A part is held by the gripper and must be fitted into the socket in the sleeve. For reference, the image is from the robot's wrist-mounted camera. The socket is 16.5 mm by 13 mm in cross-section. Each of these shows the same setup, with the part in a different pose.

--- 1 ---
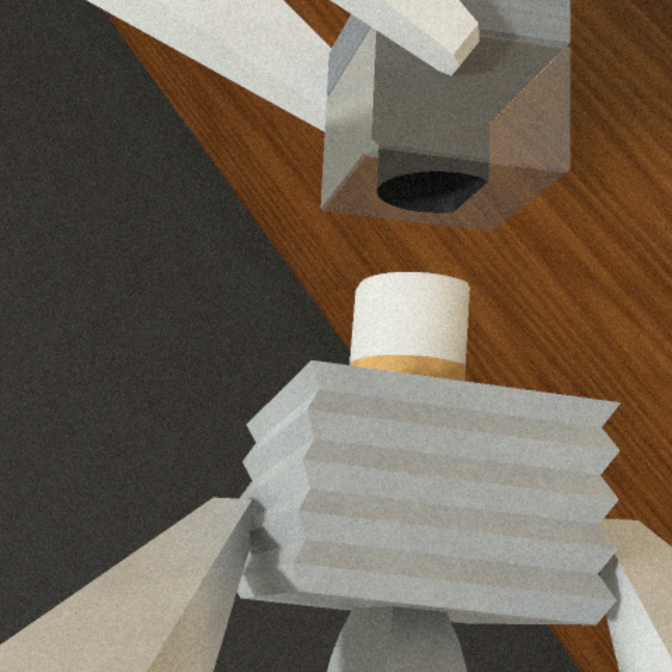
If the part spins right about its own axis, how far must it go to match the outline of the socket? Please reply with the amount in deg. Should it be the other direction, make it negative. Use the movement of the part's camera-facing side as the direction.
1
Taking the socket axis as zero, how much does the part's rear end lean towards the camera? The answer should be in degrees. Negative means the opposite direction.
2
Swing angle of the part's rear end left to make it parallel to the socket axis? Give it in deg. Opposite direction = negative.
-2

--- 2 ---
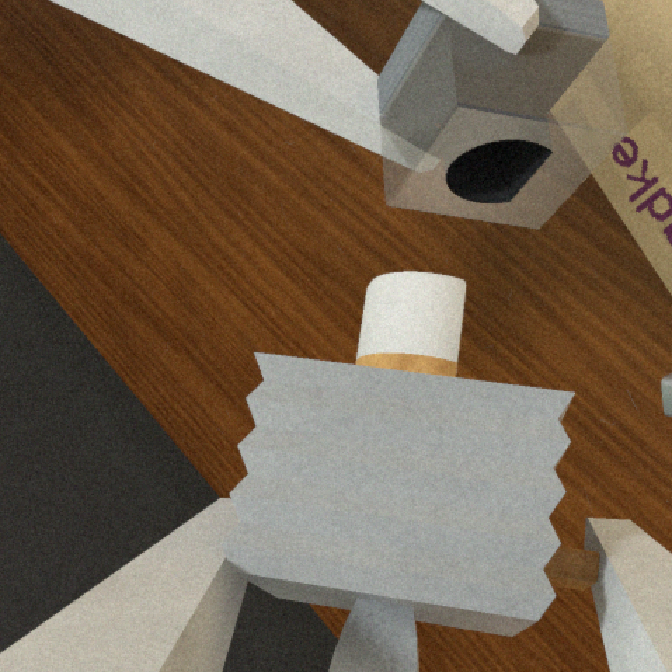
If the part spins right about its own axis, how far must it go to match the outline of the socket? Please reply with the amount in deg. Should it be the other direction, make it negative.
23
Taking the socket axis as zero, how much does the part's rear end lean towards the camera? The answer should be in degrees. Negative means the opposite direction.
-10
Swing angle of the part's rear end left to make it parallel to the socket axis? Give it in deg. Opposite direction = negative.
-12
